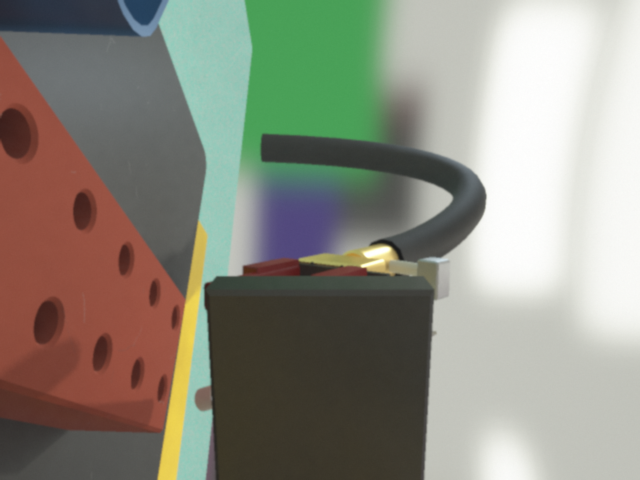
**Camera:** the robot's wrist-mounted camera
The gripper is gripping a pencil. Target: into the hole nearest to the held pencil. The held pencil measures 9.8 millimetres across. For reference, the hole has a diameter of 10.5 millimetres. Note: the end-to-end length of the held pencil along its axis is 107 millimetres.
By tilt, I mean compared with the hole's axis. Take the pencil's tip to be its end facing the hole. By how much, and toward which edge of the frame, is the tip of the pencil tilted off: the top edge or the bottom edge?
13° toward the bottom edge
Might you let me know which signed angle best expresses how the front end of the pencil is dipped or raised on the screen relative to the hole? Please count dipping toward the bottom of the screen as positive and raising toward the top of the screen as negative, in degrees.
+13°
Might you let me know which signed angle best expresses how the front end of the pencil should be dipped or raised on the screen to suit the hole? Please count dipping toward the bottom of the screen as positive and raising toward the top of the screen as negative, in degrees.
-13°
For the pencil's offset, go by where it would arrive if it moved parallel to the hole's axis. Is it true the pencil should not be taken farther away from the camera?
Yes
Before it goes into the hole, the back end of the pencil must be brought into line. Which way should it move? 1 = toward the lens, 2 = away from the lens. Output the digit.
2
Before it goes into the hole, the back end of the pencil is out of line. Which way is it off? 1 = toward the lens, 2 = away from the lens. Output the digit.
1
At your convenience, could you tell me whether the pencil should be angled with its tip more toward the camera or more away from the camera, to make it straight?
Toward
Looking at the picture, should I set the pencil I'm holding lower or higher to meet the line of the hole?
higher
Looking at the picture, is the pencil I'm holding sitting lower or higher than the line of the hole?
lower
